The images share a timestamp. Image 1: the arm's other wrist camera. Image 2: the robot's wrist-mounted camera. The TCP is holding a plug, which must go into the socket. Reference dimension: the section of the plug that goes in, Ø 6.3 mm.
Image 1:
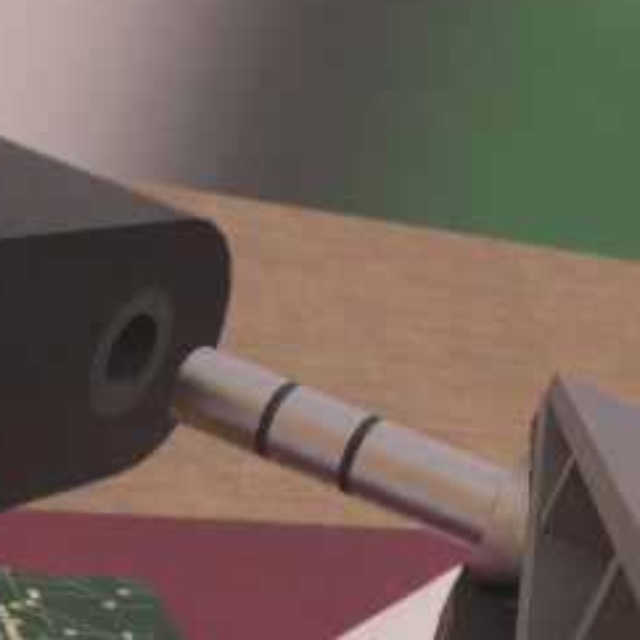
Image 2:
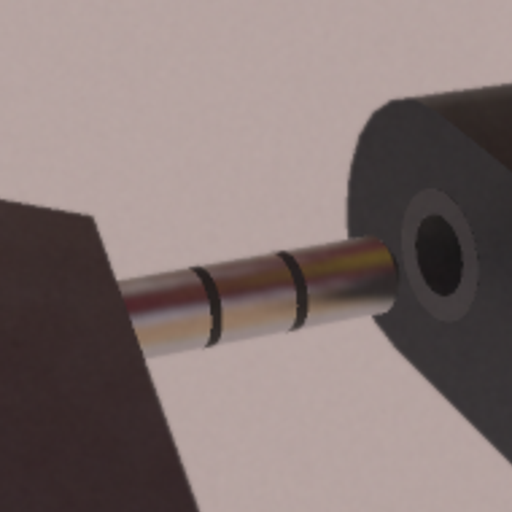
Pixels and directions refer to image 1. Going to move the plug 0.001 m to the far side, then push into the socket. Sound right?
Yes. It's already straight, so go ahead.
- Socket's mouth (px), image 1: (131, 352)
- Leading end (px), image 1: (183, 379)
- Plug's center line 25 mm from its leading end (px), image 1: (455, 494)
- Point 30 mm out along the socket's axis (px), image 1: (450, 491)
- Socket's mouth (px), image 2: (439, 255)
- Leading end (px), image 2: (385, 272)
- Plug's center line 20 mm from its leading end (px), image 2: (163, 314)
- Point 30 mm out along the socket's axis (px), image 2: (108, 313)
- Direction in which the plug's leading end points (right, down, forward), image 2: [0.92, -0.14, 0.38]
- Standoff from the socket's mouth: 0.006 m
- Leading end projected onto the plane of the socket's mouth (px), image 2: (446, 261)
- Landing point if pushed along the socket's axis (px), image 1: (123, 354)
